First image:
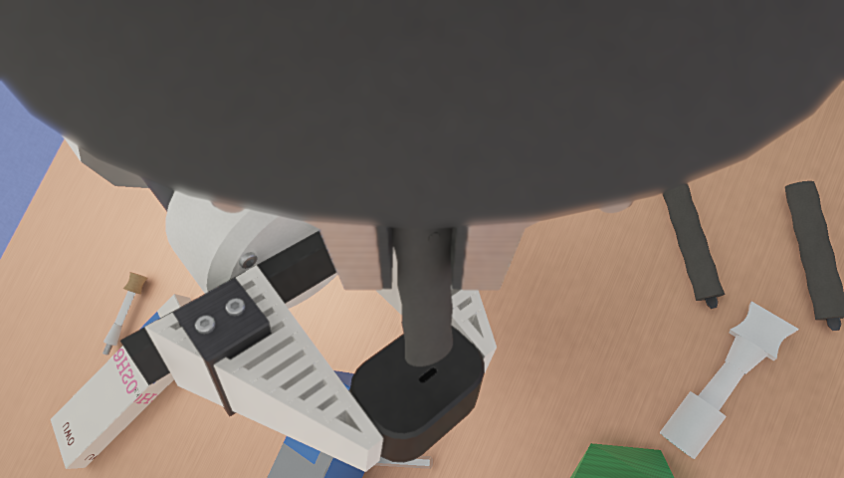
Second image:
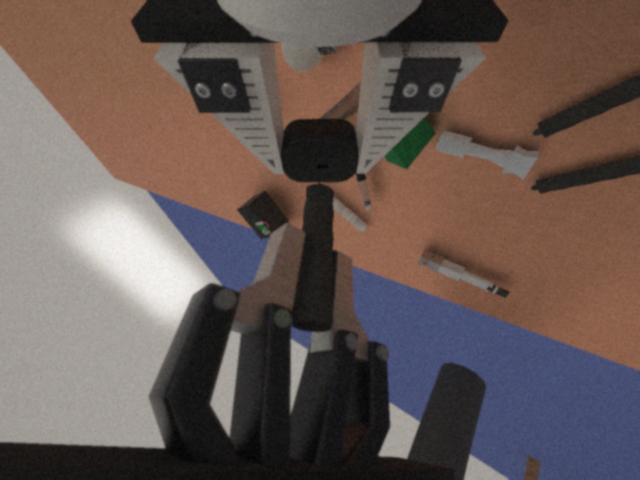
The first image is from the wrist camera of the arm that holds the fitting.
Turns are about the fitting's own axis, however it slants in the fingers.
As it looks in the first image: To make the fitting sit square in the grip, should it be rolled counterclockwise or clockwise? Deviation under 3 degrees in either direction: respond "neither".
clockwise
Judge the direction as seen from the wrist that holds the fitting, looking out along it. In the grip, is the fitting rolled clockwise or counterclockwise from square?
counterclockwise
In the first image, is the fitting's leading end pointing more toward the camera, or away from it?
away
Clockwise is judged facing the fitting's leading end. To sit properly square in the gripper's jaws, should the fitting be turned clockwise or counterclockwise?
counterclockwise
